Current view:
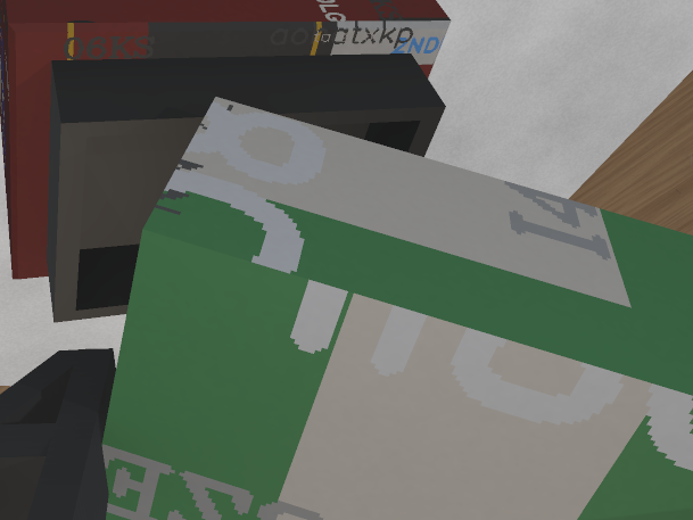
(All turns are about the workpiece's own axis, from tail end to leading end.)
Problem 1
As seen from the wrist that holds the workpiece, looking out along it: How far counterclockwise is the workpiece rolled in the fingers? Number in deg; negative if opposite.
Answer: -14
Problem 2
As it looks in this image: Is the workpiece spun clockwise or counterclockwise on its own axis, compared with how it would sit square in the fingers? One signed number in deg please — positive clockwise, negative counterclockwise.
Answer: 14
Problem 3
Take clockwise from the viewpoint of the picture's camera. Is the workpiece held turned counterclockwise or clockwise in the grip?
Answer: clockwise
